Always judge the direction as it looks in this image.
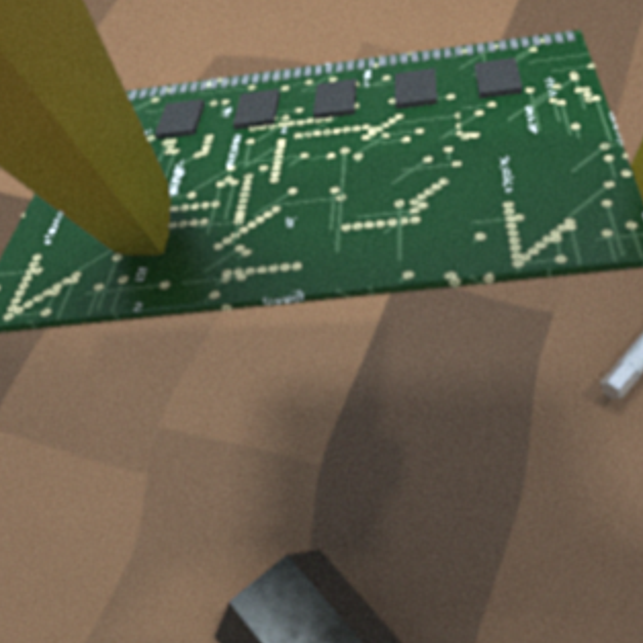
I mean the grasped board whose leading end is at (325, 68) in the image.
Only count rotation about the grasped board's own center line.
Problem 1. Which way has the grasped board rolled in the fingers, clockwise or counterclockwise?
counterclockwise
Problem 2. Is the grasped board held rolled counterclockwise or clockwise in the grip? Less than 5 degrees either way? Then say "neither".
counterclockwise
